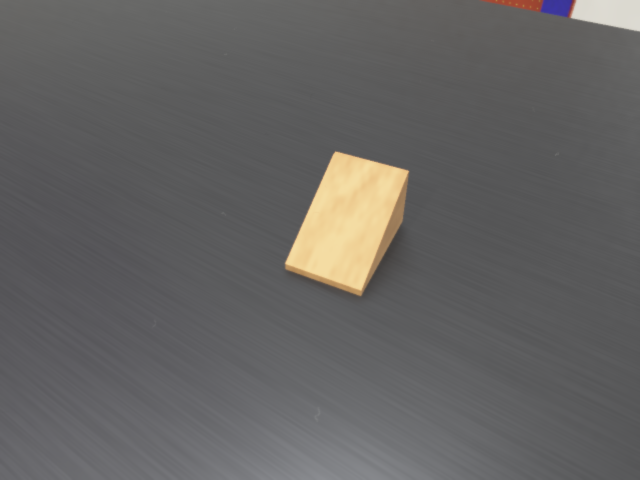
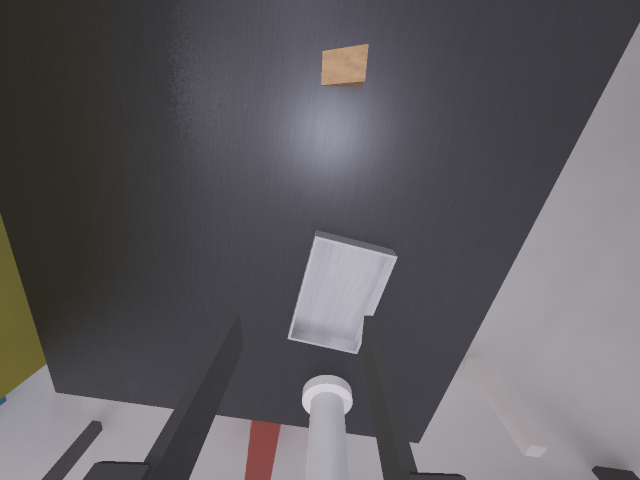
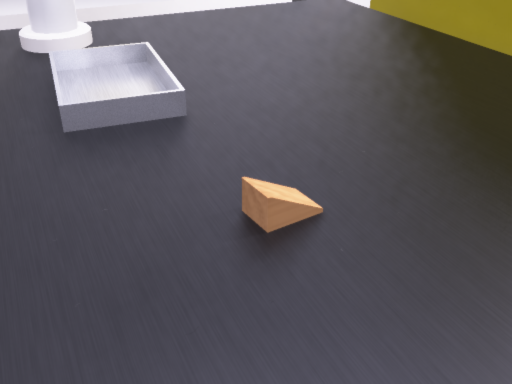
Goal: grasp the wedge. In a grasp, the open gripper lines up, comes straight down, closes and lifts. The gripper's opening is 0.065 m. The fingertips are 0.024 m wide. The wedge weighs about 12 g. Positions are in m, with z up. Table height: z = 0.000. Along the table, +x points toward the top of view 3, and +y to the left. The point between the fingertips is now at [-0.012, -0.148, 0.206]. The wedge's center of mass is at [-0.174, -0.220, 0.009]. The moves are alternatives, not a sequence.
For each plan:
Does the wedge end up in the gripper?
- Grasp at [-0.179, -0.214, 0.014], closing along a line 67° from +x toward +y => No.
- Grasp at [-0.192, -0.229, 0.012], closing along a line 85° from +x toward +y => No.
